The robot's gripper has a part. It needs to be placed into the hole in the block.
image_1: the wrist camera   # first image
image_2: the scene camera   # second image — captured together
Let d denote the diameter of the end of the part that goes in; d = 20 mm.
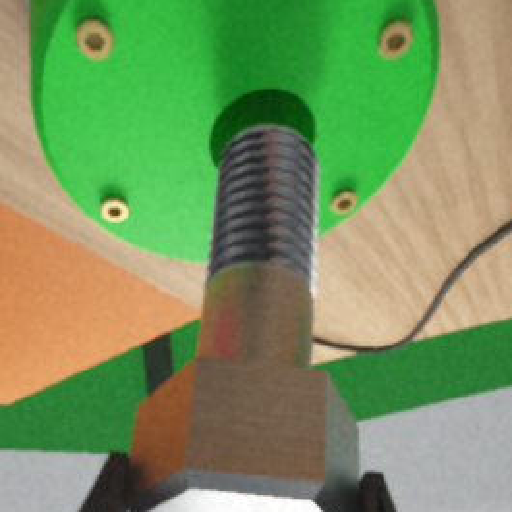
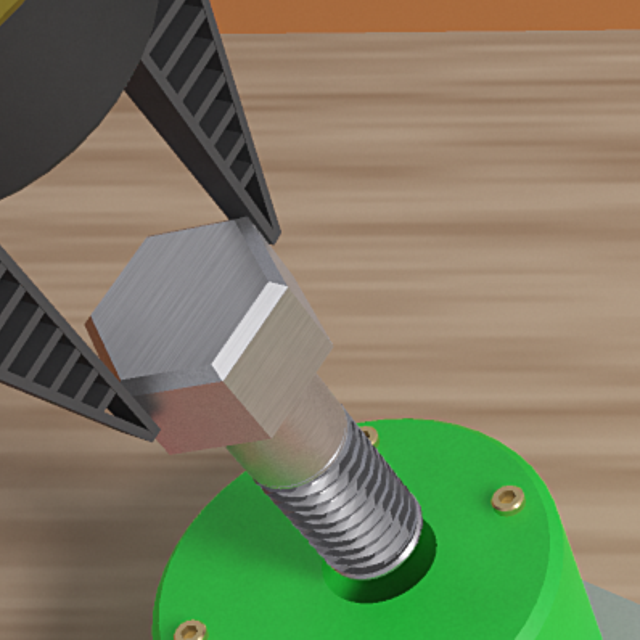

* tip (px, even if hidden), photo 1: (268, 166)
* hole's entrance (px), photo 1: (262, 141)
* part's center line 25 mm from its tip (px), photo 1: (261, 265)
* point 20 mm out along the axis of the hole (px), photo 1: (278, 217)
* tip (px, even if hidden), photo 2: (373, 533)
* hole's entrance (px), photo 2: (379, 555)
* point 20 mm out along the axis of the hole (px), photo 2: (347, 483)
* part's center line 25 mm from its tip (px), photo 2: (314, 462)
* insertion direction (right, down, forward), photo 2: [0.28, 0.71, 0.64]
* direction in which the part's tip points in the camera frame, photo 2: [0.41, 0.57, 0.72]
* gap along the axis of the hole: 6 mm
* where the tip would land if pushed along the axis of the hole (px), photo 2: (383, 555)
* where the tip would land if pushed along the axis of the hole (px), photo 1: (264, 144)
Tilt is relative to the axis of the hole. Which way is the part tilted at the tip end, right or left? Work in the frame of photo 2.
Right
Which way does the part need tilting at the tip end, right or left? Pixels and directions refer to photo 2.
Left
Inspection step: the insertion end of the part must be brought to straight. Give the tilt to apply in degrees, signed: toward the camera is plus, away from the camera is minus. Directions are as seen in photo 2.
6.2°
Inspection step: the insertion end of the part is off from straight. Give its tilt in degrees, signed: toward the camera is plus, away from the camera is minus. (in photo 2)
-6.2°
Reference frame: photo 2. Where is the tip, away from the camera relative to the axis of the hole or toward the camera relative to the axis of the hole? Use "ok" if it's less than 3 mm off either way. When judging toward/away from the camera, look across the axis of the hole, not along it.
ok
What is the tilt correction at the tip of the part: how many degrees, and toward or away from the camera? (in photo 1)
4.2° toward the camera
